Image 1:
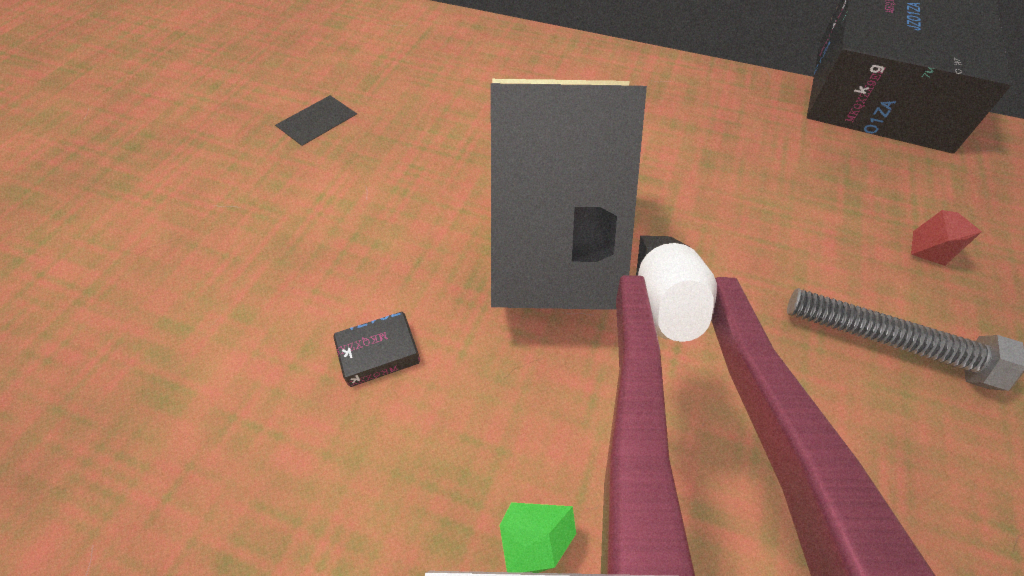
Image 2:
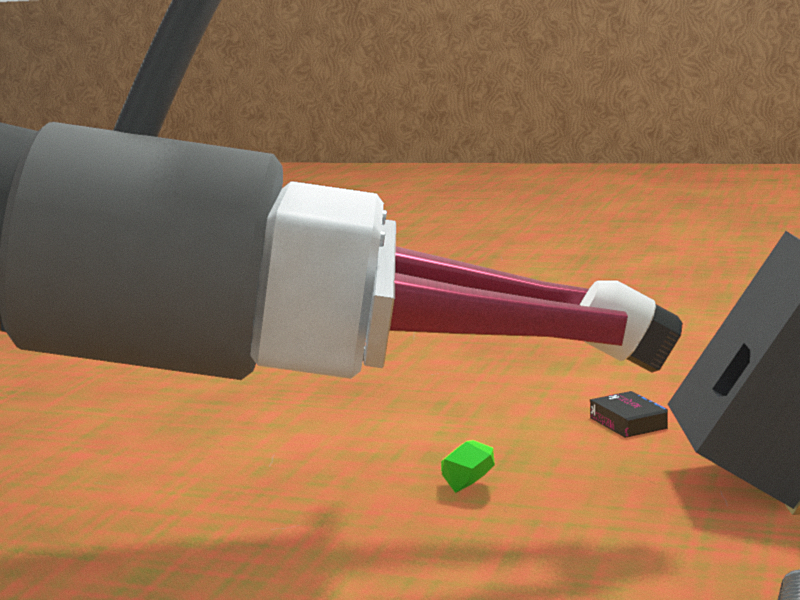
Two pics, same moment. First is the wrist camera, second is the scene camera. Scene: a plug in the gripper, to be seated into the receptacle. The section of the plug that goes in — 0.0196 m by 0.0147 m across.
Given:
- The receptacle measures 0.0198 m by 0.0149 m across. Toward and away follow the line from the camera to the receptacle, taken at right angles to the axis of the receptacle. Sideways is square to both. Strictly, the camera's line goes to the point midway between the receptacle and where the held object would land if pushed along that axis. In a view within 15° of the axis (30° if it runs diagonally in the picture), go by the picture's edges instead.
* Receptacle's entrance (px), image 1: (594, 235)
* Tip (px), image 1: (661, 267)
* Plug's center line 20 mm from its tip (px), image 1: (676, 294)
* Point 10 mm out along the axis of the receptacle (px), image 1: (597, 242)
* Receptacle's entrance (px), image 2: (733, 372)
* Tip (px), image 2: (667, 346)
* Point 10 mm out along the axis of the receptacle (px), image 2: (709, 358)
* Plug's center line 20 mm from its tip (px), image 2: (614, 318)
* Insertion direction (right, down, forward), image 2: [0.86, 0.49, 0.13]
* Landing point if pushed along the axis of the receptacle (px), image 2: (742, 391)
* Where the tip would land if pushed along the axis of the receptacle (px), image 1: (641, 240)

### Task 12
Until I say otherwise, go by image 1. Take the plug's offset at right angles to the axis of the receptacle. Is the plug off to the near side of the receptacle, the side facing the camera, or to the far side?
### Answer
far

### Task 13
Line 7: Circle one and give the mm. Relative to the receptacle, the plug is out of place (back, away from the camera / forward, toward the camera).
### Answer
Back, away from the camera, 11 mm

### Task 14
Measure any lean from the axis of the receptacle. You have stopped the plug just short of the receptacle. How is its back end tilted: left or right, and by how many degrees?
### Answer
Left, 3.1°

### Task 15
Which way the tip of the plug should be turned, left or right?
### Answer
It should be turned to the left.
